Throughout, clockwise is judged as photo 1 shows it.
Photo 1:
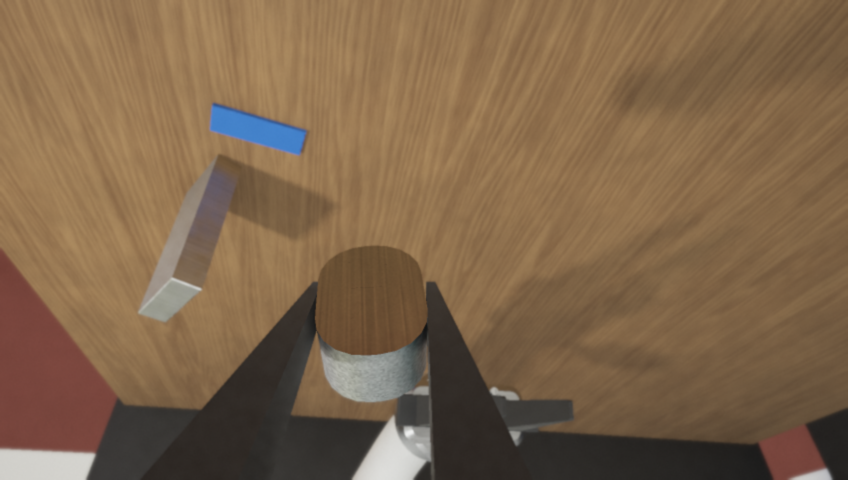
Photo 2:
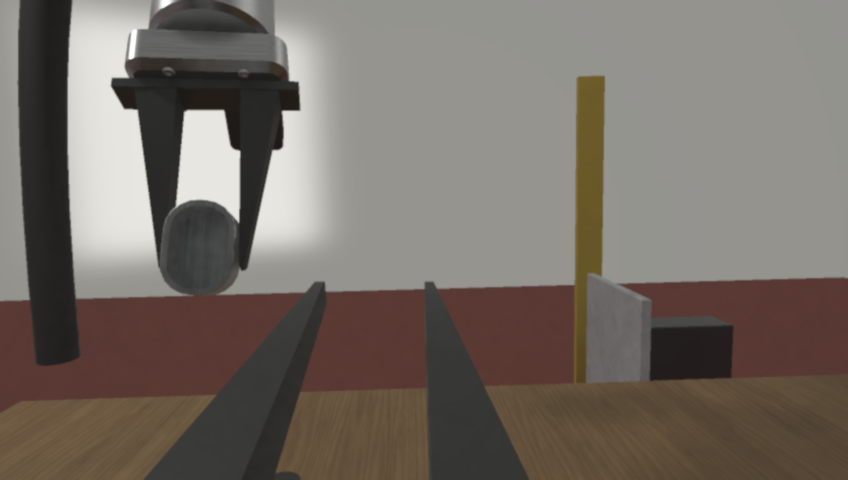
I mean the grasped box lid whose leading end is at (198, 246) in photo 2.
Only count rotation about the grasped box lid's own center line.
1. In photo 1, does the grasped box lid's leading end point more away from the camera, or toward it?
Away
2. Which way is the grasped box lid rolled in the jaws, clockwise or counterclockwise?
Counterclockwise
